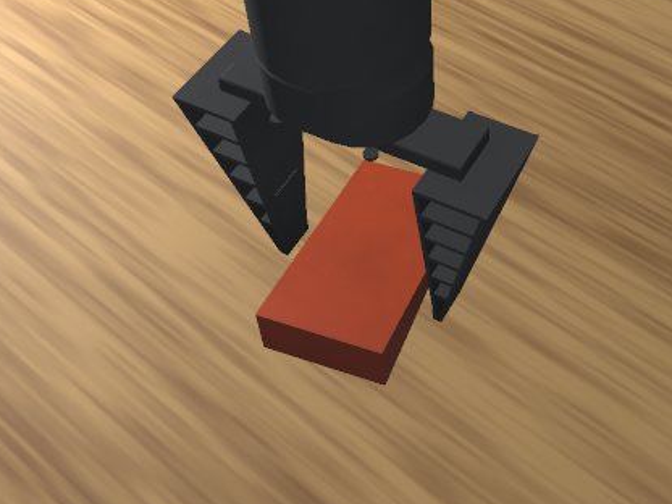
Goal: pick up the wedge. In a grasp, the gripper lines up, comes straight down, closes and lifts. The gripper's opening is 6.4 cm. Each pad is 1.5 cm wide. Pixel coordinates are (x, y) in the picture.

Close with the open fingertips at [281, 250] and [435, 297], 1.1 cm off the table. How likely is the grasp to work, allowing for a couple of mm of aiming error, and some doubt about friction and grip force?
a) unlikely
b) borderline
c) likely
c
